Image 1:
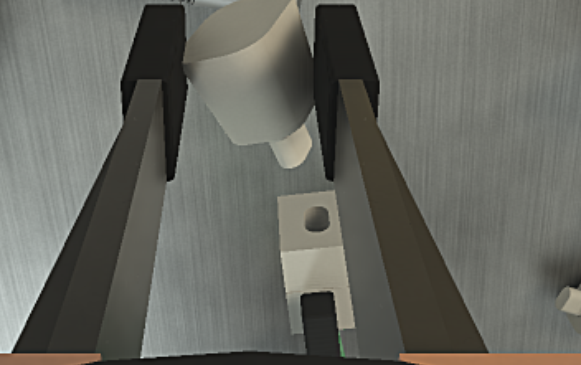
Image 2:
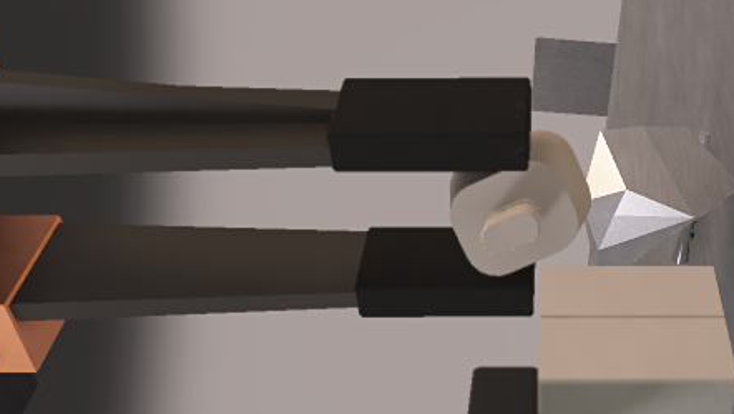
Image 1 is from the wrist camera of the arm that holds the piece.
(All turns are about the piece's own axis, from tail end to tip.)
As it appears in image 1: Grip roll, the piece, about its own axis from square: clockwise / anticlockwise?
Clockwise
